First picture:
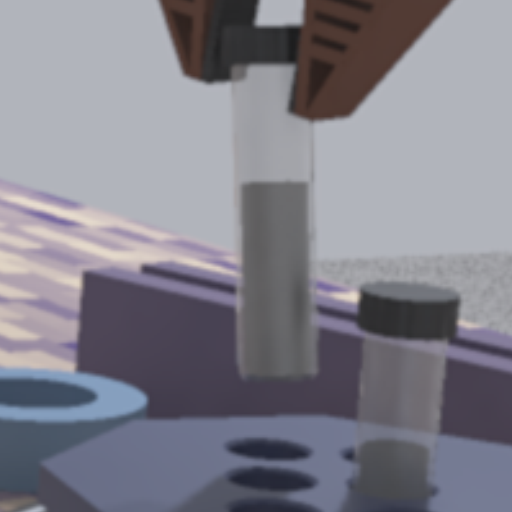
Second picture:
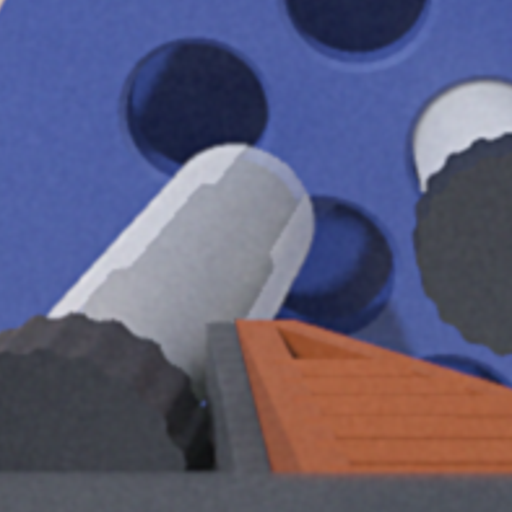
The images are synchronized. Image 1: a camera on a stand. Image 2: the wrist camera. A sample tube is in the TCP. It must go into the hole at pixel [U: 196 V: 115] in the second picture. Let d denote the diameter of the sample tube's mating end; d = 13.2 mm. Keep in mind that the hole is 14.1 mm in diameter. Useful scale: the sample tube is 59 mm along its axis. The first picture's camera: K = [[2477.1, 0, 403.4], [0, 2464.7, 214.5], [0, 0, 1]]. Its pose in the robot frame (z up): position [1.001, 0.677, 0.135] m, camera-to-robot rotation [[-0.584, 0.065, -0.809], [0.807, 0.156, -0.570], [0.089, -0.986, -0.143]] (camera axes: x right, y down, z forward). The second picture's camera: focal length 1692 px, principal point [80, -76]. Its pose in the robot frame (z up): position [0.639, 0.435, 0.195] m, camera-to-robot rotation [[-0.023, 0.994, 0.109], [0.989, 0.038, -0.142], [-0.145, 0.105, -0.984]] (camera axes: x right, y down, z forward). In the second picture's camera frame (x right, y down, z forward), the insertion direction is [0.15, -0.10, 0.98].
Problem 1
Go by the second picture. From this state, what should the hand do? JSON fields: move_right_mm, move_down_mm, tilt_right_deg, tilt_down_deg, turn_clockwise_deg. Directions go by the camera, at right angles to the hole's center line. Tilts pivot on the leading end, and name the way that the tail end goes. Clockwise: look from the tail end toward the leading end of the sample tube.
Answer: {"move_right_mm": -5.2, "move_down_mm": -5.8, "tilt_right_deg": 8, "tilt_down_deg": 0, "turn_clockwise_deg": 0}
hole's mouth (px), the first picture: [268, 449]
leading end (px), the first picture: [278, 376]
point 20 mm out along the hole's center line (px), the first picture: [278, 335]
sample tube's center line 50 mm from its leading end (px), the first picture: [271, 77]
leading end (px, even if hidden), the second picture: [241, 215]
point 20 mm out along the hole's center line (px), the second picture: [178, 165]
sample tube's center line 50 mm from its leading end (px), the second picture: [89, 431]
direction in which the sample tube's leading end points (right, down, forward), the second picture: [0.28, -0.10, 0.96]
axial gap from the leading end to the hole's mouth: 14.5 mm
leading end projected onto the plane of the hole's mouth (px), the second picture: [248, 175]
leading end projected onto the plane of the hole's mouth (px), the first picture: [271, 460]
